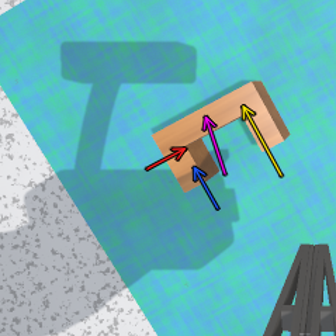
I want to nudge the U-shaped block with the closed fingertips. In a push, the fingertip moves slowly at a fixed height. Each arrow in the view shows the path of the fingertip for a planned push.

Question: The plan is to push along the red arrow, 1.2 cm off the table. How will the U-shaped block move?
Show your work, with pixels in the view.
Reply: The push goes from [147, 169] to [184, 148].
In the view, it goes mostly right.
The center of mass is at [221, 128].
The push's line passes through the center of mass.
Pushing right, through the center of mass, slides it with almost no turn.
Answer: It slides along with almost no turn.
